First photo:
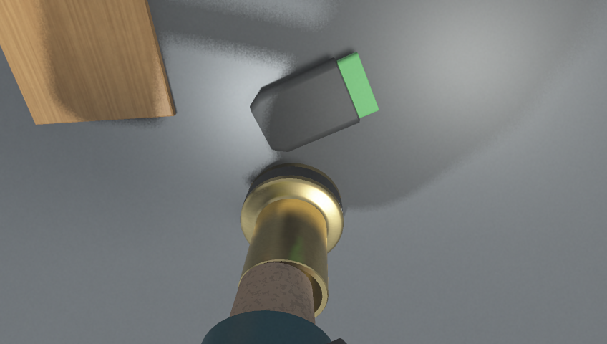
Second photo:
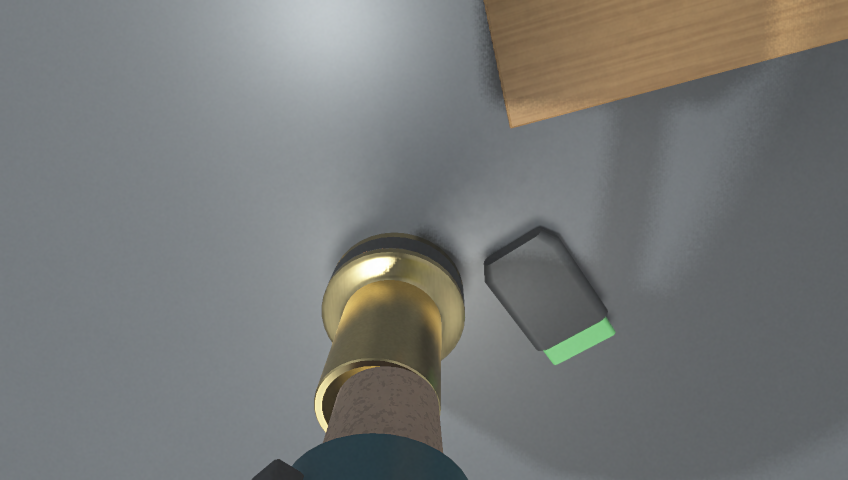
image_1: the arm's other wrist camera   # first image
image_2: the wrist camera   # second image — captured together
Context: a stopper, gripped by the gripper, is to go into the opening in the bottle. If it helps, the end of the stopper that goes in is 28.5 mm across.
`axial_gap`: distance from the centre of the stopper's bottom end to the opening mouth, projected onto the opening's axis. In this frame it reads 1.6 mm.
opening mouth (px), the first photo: (282, 295)
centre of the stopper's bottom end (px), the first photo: (275, 291)
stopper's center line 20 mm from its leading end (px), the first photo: (270, 339)
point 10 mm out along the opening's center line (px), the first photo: (280, 318)
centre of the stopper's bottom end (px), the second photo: (387, 406)
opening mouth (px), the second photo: (376, 410)
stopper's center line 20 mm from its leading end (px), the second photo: (380, 474)
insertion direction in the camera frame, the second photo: [0.04, -0.41, 0.91]
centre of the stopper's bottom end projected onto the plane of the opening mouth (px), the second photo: (388, 402)
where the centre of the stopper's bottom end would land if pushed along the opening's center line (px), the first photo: (276, 288)
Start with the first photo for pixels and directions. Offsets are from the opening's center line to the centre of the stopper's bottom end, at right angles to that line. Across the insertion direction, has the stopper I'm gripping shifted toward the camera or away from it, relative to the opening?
It has shifted toward the camera.
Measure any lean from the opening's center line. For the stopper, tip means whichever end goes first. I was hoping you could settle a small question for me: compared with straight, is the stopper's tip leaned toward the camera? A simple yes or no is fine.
No
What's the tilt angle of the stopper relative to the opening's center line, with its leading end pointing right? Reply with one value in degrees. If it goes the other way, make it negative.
-2
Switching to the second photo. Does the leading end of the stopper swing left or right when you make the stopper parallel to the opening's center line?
right
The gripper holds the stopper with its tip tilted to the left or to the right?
The tip is tilted to the left.
